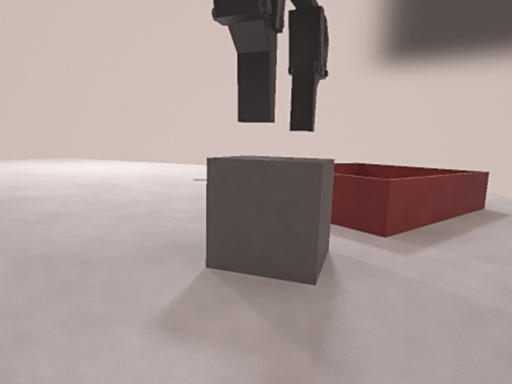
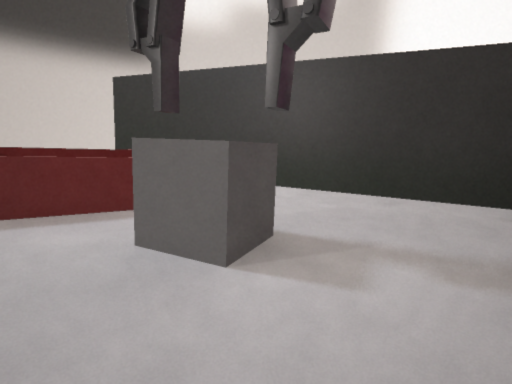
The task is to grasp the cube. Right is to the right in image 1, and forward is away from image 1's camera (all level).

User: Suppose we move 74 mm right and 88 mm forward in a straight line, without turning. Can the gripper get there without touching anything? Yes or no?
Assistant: Yes
